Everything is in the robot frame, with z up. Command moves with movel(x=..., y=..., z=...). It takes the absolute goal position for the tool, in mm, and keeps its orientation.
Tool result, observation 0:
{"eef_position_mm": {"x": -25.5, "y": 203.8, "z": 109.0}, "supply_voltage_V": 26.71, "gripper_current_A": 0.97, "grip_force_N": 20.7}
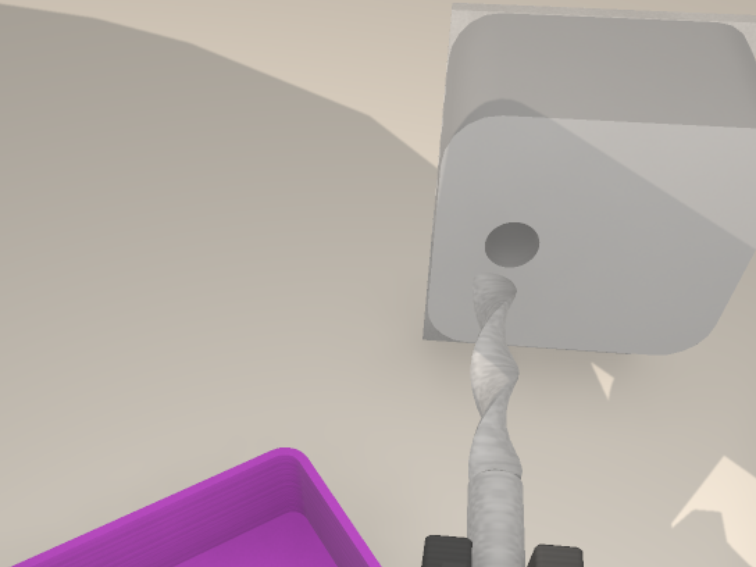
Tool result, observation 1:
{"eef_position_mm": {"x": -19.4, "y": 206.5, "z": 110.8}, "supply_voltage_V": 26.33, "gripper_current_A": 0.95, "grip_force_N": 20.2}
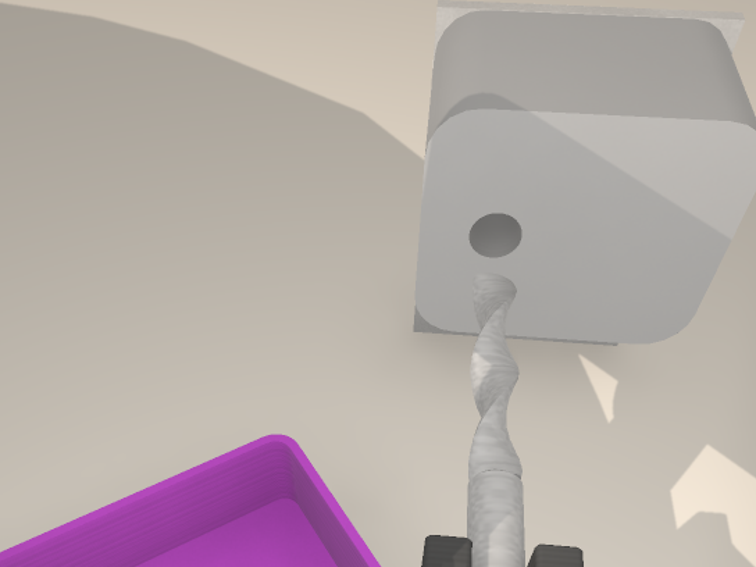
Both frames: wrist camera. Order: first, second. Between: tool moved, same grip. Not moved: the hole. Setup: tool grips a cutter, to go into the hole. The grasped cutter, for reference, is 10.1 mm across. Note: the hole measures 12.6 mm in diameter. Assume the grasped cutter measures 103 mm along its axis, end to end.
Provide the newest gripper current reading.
0.95 A

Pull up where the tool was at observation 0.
{"x": -25.5, "y": 203.8, "z": 109.0}

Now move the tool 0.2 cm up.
movel(x=-19.4, y=206.5, z=112.8)
